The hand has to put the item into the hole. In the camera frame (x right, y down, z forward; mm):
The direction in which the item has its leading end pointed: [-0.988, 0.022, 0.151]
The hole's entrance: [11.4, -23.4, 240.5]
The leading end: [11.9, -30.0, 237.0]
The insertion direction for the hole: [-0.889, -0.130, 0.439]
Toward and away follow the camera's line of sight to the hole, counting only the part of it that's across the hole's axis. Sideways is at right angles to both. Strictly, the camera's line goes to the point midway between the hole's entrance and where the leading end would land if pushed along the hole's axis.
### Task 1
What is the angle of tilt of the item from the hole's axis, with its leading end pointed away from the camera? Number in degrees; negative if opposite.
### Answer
-18

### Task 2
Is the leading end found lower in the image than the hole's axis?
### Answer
no

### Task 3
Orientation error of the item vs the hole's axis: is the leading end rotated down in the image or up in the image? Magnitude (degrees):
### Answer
down, 7°

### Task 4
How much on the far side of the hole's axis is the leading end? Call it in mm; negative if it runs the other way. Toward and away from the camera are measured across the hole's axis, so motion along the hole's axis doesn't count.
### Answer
-2.5
